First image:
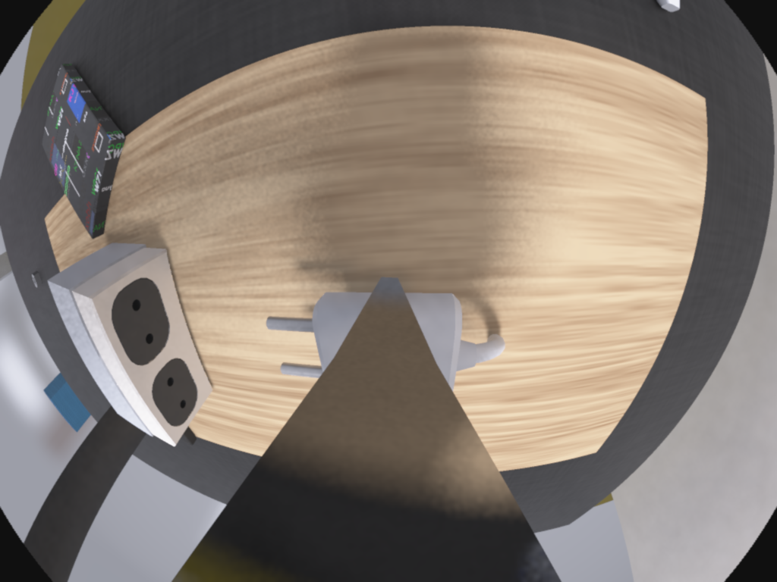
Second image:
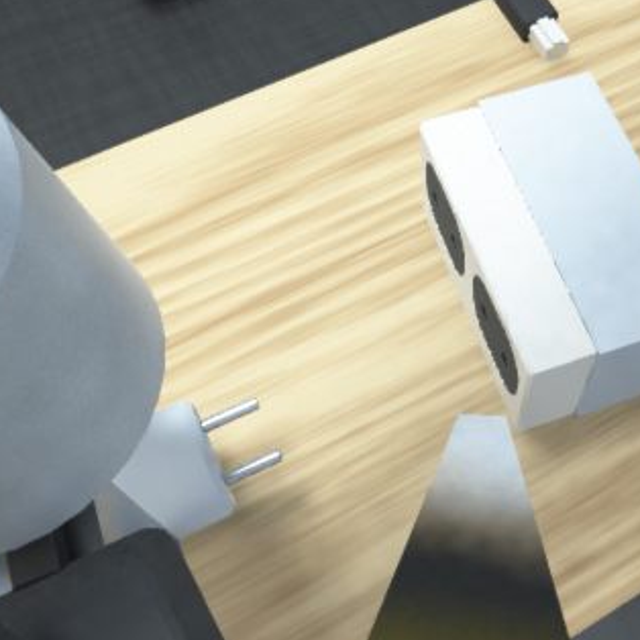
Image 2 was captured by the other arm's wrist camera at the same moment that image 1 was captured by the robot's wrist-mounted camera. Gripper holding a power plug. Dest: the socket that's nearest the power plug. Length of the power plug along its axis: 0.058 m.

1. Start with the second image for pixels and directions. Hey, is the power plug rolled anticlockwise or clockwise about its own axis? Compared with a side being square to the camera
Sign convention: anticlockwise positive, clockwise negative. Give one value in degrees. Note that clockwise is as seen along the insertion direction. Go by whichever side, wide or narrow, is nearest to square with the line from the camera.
22
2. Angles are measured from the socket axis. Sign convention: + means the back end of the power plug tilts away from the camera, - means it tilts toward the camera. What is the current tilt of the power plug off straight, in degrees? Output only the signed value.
-2
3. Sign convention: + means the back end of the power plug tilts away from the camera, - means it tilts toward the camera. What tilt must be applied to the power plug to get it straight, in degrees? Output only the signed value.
+2
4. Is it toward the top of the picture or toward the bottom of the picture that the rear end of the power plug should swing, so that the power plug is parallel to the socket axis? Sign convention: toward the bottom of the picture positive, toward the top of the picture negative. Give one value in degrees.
-6
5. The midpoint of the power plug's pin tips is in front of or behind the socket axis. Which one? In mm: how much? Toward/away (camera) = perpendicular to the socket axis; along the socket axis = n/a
In front, 2.6 mm
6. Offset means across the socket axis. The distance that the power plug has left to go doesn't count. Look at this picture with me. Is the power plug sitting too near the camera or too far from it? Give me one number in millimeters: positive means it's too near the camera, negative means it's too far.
+2.6 mm
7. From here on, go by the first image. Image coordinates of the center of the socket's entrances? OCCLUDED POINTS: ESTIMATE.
[142, 322]
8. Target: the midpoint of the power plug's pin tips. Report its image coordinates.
[275, 346]
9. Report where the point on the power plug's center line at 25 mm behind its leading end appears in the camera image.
[346, 352]
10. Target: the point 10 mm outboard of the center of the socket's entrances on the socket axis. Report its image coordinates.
[154, 326]
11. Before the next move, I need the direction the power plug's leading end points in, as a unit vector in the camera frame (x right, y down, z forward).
[-0.99, -0.01, 0.10]
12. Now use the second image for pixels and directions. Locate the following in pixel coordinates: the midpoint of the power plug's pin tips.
[269, 427]
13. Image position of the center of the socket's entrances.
[494, 335]
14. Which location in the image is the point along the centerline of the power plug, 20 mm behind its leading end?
[207, 455]
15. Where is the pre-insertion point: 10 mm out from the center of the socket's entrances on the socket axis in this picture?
[466, 344]
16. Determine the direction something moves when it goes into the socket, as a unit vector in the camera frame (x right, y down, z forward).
[0.93, -0.31, 0.19]
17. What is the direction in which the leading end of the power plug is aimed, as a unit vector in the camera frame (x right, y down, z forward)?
[0.88, -0.41, 0.23]
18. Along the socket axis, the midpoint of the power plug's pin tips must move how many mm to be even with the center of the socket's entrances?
77.8 mm
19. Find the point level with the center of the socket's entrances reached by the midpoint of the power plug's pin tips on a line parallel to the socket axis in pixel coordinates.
[501, 351]
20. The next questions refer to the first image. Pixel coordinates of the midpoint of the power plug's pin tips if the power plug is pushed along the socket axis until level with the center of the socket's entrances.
[138, 311]
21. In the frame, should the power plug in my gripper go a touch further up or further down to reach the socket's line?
down
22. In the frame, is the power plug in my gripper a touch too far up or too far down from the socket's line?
up
